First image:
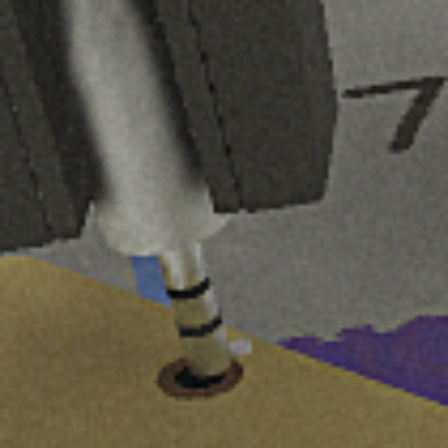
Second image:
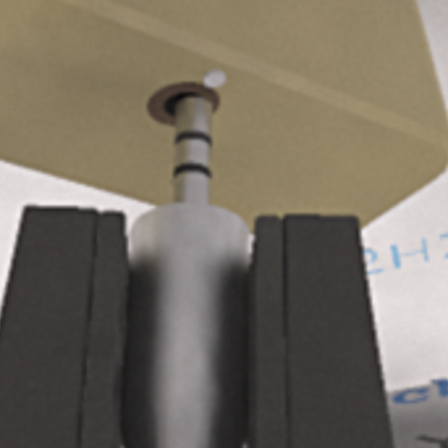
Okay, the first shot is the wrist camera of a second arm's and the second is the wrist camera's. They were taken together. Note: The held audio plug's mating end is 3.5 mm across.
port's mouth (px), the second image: [183, 104]
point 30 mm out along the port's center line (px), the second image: [221, 405]
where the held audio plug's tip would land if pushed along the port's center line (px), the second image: [194, 101]
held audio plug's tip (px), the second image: [194, 103]
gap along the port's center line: 0 mm
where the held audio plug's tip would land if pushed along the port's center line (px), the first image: [212, 373]
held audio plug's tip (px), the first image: [212, 370]

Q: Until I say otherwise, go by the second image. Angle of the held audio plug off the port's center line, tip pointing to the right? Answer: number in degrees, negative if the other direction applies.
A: 7.6

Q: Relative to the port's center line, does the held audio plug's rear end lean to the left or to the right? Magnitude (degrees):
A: 7.6° left
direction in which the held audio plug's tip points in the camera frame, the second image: [0.03, -0.84, 0.55]
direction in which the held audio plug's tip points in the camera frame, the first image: [0.18, 0.86, 0.47]
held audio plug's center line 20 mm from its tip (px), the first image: [150, 152]
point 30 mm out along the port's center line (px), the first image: [156, 37]
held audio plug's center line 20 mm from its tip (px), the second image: [188, 295]
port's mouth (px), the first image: [200, 376]

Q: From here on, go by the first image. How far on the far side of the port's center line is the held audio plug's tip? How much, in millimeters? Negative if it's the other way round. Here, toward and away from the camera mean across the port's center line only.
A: 0
